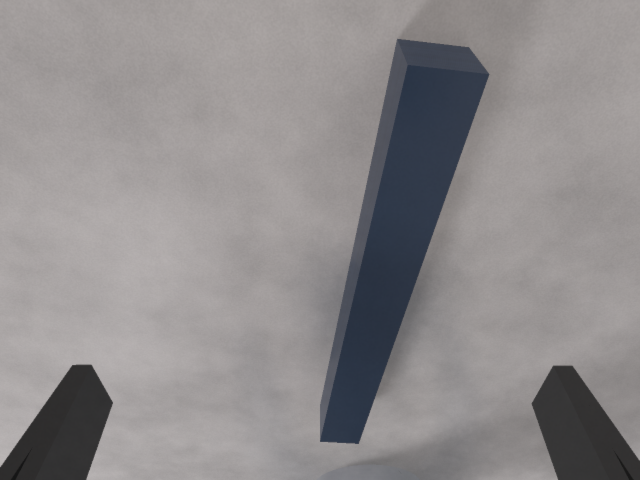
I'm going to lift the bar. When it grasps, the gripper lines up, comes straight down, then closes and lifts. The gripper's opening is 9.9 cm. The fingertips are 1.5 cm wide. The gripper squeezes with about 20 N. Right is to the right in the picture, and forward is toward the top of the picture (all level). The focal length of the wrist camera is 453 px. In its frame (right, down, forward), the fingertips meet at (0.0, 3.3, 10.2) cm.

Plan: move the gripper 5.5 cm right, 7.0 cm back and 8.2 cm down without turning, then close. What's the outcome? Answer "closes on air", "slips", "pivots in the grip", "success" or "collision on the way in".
success

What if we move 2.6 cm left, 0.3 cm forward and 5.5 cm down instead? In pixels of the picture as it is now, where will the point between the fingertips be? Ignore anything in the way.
(238, 222)

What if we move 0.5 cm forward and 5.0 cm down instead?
(322, 227)

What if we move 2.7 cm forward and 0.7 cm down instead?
(322, 277)

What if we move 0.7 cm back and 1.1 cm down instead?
(322, 362)

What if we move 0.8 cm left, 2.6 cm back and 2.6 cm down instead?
(295, 354)

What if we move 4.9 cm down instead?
(321, 243)

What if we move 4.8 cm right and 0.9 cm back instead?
(522, 407)

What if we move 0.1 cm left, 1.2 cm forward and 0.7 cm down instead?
(318, 326)
